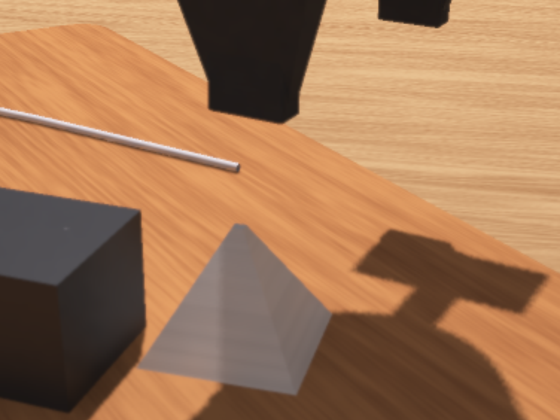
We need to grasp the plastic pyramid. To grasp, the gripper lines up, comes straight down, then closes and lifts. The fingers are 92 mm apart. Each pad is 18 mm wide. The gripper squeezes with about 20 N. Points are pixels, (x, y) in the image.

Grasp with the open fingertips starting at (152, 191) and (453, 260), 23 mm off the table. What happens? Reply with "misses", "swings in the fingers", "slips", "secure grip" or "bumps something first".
misses
